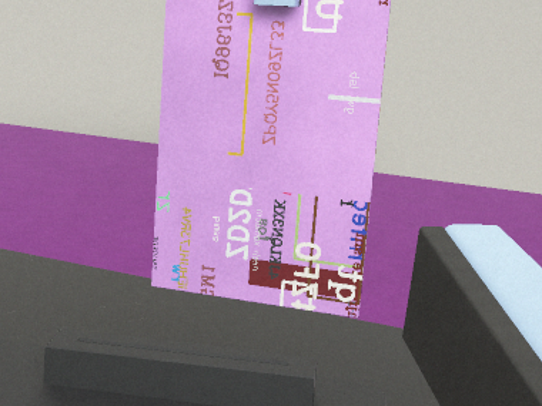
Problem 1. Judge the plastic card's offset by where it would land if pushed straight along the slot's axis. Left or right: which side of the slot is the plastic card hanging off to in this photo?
right
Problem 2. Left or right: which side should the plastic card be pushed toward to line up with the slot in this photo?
left
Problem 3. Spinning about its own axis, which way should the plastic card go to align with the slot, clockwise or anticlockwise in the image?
It should go anticlockwise.
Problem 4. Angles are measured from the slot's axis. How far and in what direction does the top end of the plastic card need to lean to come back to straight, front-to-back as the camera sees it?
3° away from the camera
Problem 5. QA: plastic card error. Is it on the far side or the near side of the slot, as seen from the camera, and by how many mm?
Near side, 3.7 mm
